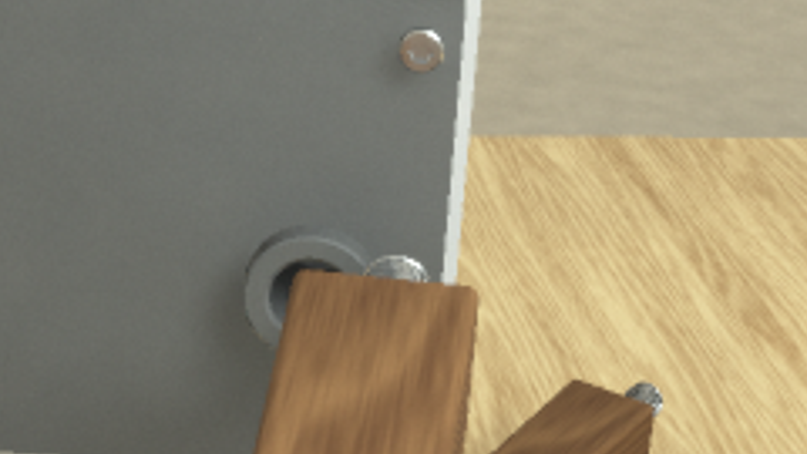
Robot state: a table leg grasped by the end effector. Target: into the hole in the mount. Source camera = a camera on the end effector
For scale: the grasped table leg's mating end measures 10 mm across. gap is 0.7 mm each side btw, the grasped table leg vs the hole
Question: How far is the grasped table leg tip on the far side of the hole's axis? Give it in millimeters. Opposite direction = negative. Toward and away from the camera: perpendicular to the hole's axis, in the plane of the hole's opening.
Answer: -4.2
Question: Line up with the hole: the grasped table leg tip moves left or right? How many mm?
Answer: 11.5 mm left
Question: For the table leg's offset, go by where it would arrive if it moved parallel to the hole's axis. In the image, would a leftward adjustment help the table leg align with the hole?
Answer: Yes
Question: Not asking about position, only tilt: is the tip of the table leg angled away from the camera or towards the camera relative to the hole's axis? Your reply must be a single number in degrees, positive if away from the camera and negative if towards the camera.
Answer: 0.1
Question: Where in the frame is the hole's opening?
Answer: (310, 300)
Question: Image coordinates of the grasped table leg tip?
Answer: (395, 286)
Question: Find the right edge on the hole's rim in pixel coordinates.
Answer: (351, 304)
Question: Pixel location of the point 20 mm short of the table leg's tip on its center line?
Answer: (382, 351)
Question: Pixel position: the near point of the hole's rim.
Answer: (314, 262)
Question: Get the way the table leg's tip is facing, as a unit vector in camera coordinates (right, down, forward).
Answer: [0.08, -0.39, 0.92]
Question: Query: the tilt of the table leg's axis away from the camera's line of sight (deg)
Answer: 25.2
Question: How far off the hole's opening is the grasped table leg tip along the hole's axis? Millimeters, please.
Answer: 1.4 mm
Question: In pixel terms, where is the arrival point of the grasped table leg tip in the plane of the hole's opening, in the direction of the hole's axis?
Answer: (395, 282)
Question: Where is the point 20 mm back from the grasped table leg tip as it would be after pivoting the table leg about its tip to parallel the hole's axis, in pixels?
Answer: (391, 352)
